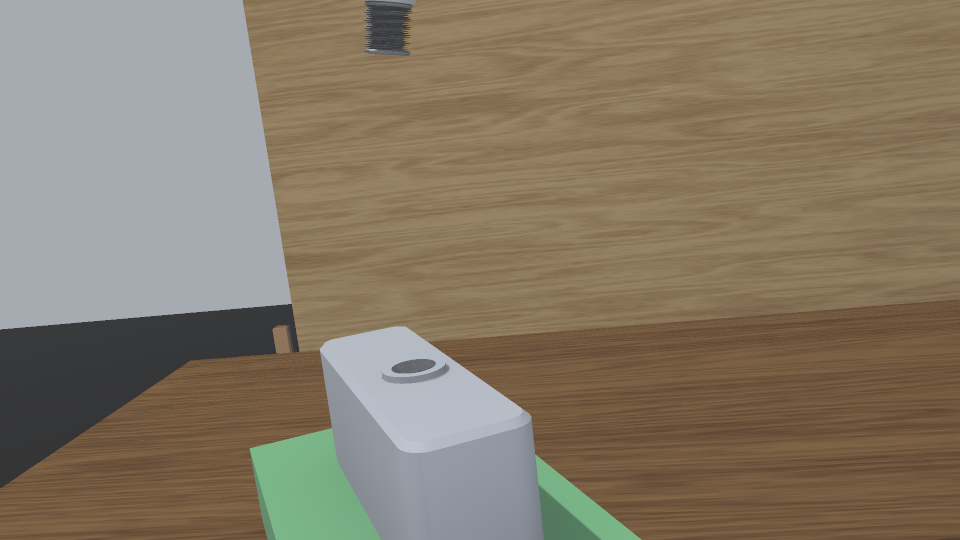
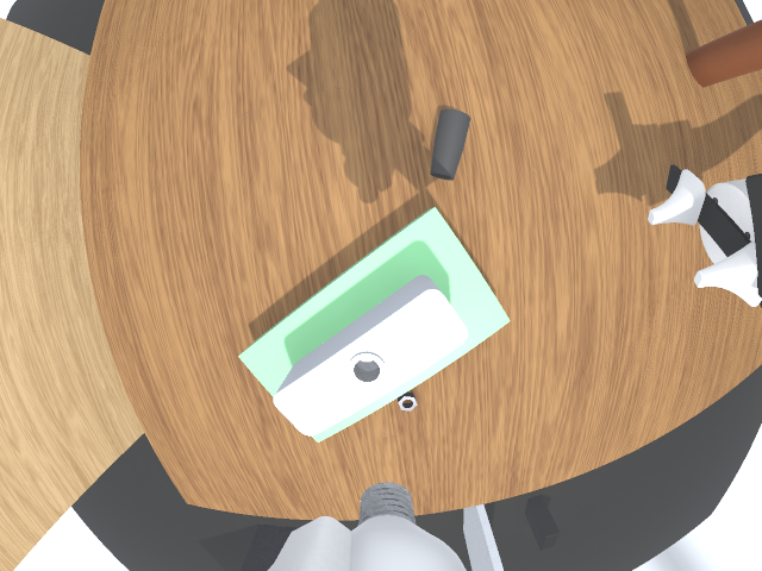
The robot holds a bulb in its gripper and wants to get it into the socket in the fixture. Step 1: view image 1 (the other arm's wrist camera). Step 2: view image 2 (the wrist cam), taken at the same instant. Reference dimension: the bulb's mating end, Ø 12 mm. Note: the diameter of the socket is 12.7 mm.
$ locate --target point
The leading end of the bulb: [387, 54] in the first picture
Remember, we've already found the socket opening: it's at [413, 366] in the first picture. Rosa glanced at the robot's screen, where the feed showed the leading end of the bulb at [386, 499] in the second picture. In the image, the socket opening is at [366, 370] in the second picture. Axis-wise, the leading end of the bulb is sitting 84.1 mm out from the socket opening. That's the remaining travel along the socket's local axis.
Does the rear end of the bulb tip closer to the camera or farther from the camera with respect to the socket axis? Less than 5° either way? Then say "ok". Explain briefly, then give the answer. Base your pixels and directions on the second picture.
If it were straight, the bulb would be seen about 51° from end-on
It's seen about 40° from end-on
Its rear end leans 51 - 40 = 11° closer to the camera, so its leading end points farther from the camera
Answer: Closer

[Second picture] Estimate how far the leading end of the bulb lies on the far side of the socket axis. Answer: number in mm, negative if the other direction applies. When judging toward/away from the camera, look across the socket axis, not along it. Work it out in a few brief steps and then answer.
The second picture: leading end at [386, 499], socket at [366, 370]
The first picture: leading end at [387, 54], socket at [413, 366]
Let g be the gap along the axis, d the offset away from the second picture's camera, and s the offset to the right in the second picture
s ≈ 9.0 mm
In the second picture it looks 30.4 mm out along the axis: 0.46 g + 0.89 d - 0.06 s = 30.4
In the first picture it looks 76.8 mm out along the axis: 0.95 g + 0.13 d - 0.27 s = 76.8
Solving: g = 84.6 mm, d = -9.0 mm
Answer: -9.0

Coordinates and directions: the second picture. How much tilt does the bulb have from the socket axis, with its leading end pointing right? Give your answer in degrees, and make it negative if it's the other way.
0
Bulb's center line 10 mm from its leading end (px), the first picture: [388, 12]
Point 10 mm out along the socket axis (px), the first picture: [409, 332]
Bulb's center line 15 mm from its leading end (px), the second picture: [387, 545]
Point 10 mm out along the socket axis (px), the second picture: [365, 380]
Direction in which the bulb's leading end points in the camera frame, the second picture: [0.00, -0.01, 1.00]
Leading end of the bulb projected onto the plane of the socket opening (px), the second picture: [386, 356]
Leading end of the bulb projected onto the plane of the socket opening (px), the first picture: [429, 377]

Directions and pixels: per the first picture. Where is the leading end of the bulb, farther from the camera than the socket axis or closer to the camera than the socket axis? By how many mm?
11.7 mm closer

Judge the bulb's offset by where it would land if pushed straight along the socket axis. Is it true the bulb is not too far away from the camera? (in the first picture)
Yes
